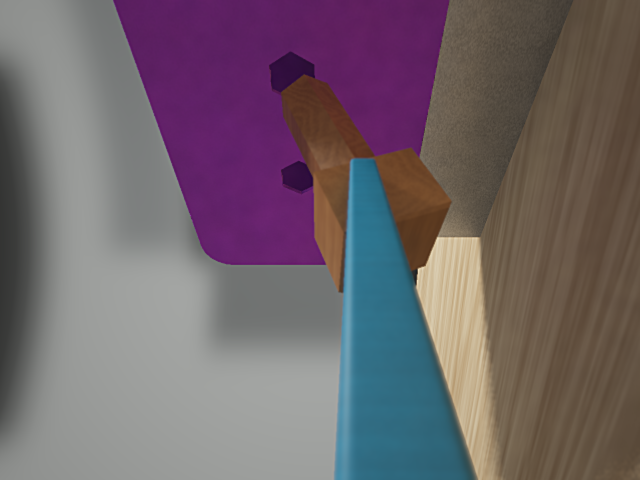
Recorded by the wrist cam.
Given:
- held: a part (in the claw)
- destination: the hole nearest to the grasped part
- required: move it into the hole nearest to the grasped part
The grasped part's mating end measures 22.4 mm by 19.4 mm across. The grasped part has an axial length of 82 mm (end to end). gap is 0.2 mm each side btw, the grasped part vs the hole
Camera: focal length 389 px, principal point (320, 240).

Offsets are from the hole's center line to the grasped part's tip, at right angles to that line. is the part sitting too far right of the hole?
yes
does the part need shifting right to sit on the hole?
no
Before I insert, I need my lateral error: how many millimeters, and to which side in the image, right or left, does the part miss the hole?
6 mm, right
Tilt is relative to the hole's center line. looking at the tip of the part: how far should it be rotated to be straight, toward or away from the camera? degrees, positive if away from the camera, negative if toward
+4°
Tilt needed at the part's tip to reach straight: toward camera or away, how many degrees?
Away, 4°
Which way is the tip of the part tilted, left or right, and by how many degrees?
Left, 22 degrees
